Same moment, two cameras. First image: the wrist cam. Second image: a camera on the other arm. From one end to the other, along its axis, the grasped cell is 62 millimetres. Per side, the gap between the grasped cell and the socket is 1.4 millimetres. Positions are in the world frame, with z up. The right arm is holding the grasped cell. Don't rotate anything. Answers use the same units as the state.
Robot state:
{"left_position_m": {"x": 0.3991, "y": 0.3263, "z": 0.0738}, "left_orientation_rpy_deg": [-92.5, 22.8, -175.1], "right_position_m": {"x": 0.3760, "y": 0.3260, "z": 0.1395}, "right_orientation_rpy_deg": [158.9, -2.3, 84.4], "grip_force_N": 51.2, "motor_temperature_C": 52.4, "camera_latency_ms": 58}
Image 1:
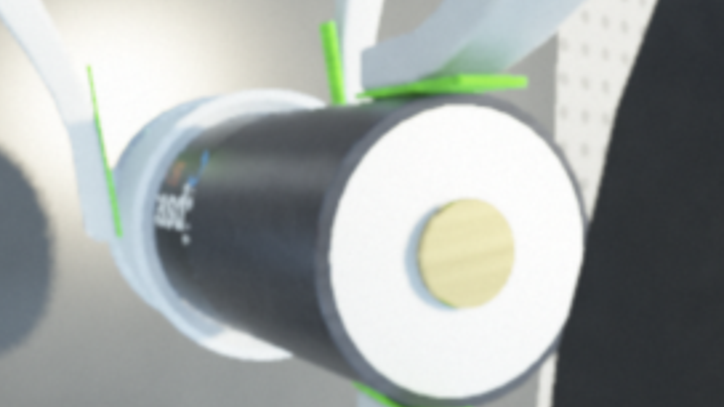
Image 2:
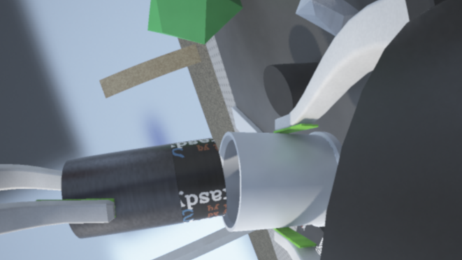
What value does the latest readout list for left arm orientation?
[-92.5, 22.8, -175.1]

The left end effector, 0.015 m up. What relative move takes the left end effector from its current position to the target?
{"x": 0.0000, "y": 0.0000, "z": 0.0150}
